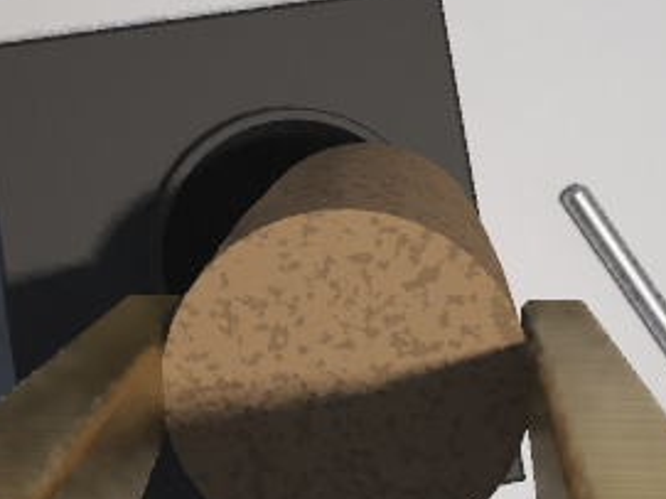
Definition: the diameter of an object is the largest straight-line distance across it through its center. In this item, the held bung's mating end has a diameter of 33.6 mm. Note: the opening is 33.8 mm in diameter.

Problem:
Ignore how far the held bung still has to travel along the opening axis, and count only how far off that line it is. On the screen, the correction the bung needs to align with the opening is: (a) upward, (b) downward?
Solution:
(a) upward

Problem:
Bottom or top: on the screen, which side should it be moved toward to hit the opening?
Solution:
top

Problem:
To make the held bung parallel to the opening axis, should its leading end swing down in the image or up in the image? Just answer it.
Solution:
Down

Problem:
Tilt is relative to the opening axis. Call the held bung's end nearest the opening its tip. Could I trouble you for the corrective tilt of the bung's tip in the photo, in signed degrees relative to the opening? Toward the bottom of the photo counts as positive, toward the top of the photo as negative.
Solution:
+18°

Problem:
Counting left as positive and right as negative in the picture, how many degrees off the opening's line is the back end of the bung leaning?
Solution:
10°

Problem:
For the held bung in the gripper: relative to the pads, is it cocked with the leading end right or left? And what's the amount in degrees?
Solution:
0 degrees

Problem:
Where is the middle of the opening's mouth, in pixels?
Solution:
(296, 250)

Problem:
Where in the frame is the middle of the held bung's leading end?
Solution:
(367, 260)

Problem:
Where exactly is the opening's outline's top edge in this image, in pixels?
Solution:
(297, 119)

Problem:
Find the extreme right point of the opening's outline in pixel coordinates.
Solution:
(425, 251)

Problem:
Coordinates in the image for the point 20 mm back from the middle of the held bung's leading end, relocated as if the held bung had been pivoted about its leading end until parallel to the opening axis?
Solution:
(392, 258)

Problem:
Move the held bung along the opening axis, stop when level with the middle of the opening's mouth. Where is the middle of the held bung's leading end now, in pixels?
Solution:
(359, 260)
